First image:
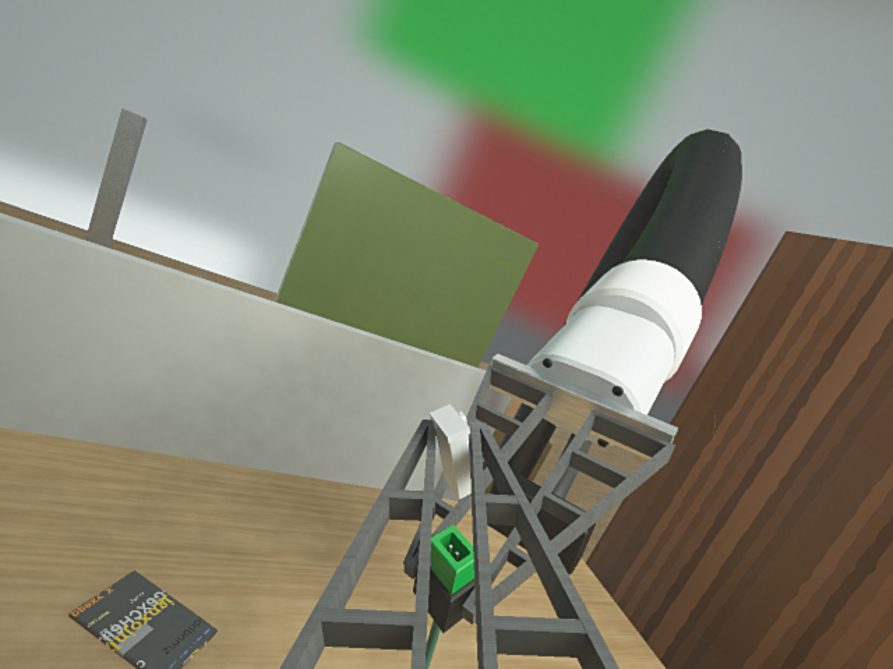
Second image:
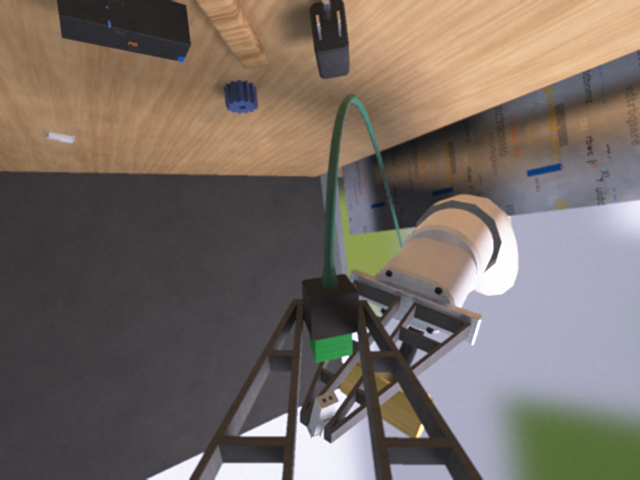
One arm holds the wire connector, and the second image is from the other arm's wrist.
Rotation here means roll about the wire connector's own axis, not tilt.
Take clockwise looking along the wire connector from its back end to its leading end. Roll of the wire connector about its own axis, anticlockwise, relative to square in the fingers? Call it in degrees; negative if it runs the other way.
28

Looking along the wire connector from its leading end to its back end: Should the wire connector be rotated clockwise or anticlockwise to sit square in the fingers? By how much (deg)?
anticlockwise, 28 degrees

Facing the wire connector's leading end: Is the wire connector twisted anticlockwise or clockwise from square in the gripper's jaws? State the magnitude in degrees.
clockwise, 28 degrees

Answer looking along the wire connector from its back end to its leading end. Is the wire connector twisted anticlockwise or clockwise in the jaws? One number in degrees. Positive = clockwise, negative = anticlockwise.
-28
